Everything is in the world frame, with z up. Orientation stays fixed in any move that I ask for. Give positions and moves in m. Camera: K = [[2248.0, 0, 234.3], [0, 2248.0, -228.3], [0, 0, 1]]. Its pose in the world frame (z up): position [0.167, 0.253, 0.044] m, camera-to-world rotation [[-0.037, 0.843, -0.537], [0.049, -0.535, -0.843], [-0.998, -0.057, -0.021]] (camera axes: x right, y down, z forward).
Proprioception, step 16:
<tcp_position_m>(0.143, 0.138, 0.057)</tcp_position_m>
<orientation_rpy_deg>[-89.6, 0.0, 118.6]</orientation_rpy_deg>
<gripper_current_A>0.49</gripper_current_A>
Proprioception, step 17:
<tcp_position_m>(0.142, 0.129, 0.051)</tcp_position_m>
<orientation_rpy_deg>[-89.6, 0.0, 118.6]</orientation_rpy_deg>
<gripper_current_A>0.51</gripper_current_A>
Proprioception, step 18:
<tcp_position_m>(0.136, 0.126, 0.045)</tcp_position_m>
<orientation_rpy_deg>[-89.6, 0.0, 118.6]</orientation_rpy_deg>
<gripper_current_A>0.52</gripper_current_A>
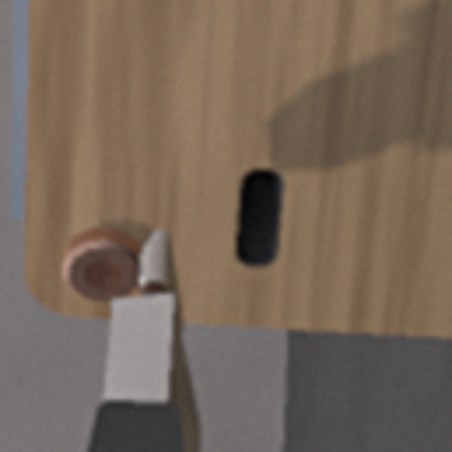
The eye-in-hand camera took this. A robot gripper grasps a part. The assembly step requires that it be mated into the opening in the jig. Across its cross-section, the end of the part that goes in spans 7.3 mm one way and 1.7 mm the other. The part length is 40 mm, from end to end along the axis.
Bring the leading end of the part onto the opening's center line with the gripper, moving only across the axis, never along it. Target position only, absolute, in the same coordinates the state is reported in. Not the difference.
(0.137, 0.124, 0.039)
